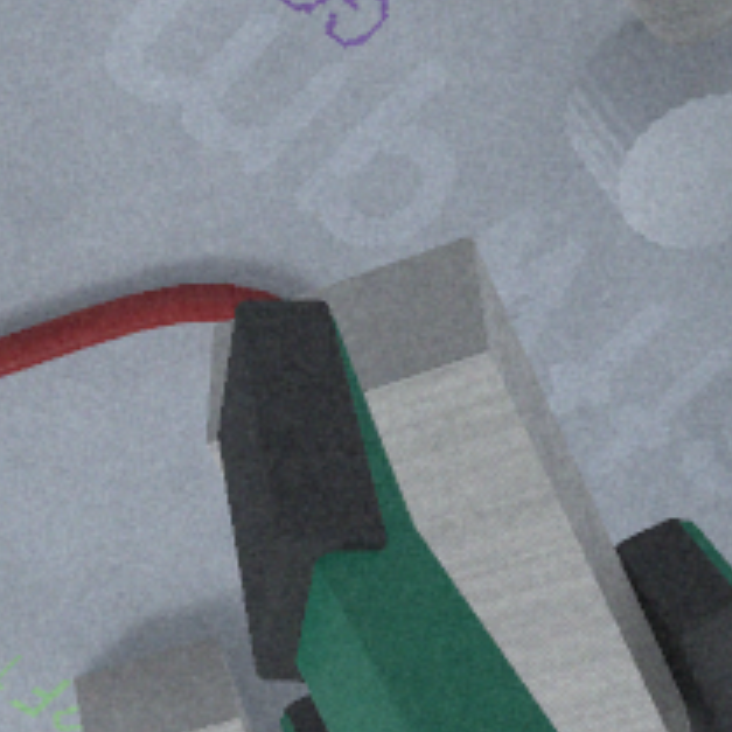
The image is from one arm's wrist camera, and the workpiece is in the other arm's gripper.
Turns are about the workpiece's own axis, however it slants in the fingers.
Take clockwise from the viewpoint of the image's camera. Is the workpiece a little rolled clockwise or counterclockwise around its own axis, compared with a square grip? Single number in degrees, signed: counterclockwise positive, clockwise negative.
-16
